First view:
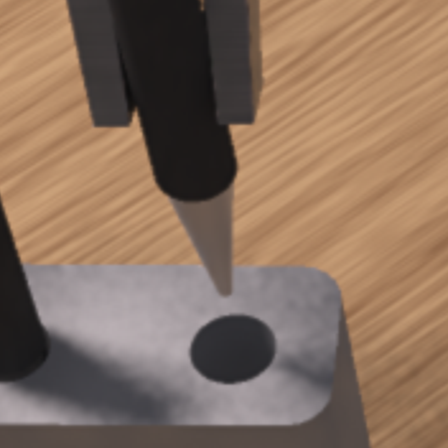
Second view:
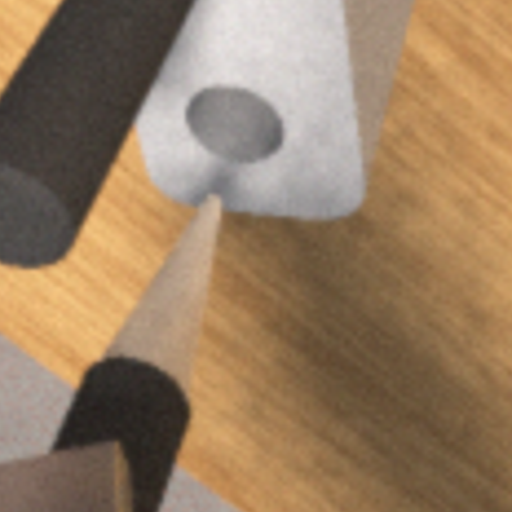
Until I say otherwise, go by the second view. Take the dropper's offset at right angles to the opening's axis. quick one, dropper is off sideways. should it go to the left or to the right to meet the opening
to the left

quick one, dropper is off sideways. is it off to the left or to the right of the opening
to the right
